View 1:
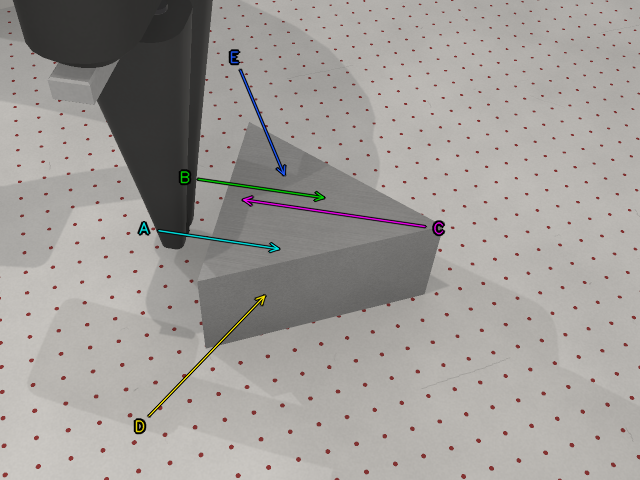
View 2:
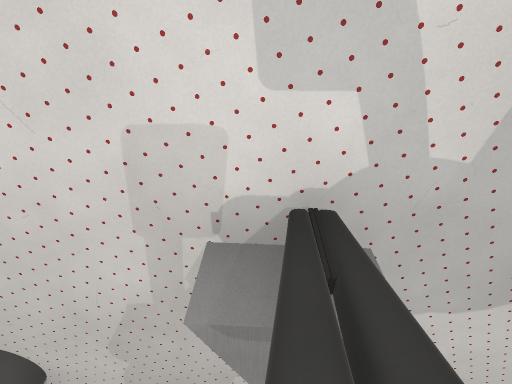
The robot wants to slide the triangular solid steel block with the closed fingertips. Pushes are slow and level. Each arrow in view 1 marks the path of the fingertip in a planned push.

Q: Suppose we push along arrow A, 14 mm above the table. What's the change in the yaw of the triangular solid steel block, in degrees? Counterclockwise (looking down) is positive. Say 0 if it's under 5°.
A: 0
